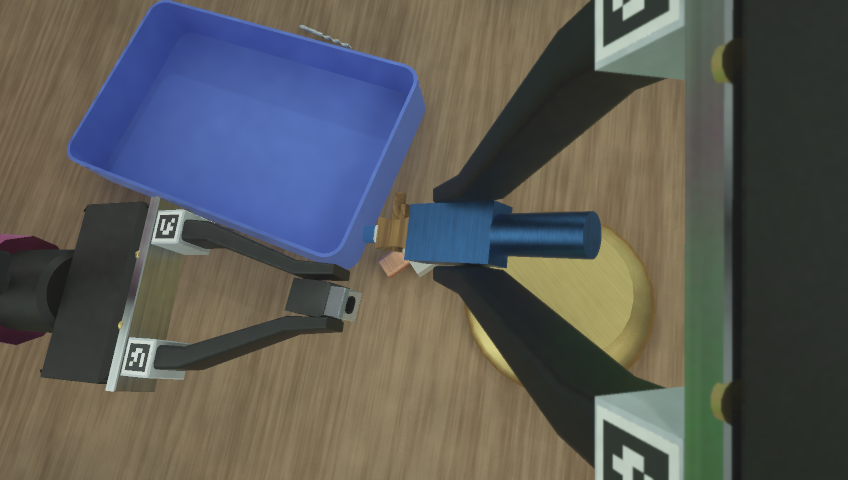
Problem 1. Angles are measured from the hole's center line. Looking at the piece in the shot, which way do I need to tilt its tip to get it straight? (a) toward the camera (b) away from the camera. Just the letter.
b
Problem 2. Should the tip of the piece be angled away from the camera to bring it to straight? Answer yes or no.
yes
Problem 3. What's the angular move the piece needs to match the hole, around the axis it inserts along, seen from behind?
9 degrees clockwise
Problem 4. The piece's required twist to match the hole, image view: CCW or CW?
CW
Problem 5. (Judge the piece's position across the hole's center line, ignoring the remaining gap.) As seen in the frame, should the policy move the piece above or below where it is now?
Below
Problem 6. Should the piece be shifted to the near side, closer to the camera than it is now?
No
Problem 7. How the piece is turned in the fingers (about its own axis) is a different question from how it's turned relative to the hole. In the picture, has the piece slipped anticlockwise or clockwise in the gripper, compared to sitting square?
clockwise
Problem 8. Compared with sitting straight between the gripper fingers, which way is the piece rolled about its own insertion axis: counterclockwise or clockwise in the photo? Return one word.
clockwise
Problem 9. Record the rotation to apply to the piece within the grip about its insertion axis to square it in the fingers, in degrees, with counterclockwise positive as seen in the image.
+10°
